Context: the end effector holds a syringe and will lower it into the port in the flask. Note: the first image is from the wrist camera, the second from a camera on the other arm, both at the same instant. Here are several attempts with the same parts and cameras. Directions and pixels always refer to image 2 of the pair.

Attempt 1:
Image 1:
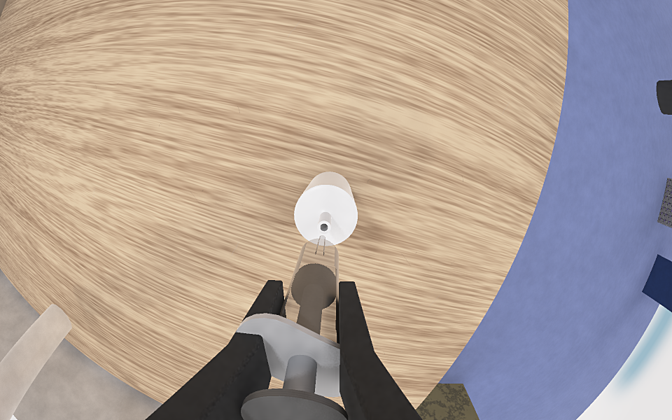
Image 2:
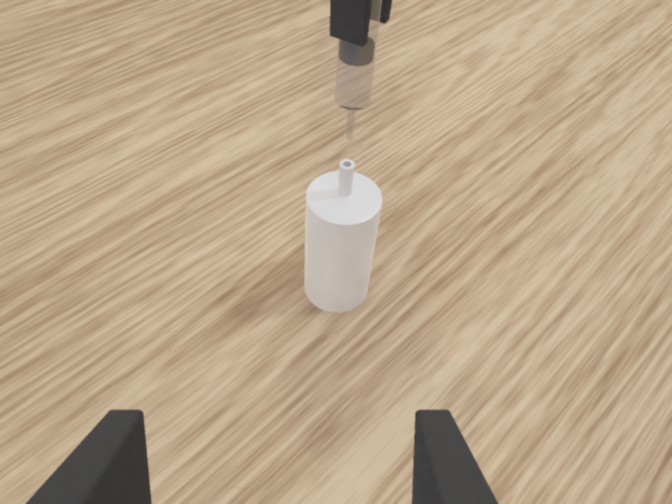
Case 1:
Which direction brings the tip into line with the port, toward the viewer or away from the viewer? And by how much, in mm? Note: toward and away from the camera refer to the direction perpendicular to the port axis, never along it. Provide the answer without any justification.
0.2 mm toward

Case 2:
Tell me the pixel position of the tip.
[349, 137]

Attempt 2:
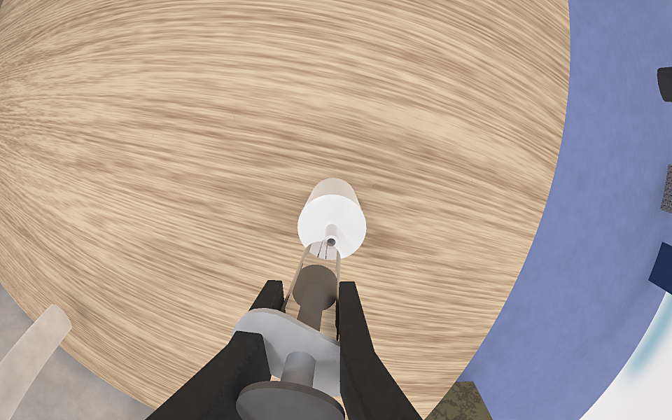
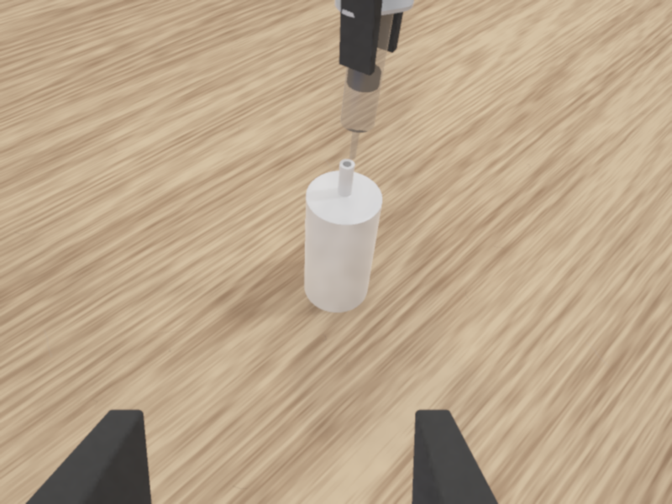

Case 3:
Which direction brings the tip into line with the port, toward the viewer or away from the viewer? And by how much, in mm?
2.2 mm toward

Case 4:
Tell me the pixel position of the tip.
[352, 157]
